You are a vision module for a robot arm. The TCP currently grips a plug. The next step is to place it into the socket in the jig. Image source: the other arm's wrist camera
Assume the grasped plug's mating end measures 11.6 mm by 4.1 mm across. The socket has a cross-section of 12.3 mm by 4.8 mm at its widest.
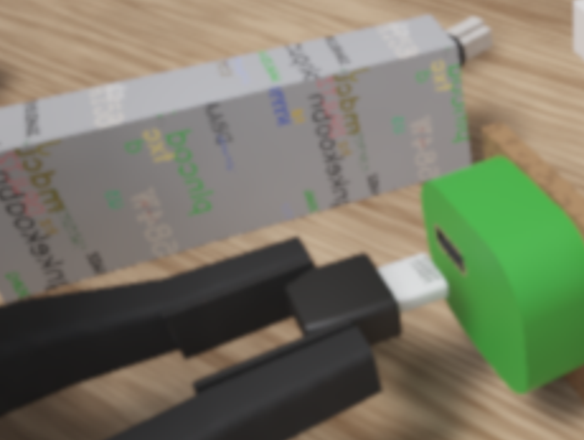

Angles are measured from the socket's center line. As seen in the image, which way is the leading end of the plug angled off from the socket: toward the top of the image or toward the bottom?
bottom
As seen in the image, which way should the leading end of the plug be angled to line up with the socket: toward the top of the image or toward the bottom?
top
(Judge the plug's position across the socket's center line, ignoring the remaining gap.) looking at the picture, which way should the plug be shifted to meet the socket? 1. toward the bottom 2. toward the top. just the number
2
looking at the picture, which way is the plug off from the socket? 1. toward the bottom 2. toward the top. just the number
1
